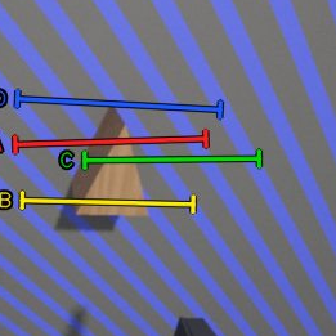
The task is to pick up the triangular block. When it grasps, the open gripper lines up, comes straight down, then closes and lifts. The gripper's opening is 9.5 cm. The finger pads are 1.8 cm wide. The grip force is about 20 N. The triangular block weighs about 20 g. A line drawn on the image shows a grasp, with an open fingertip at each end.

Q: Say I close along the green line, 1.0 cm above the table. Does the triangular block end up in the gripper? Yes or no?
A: No
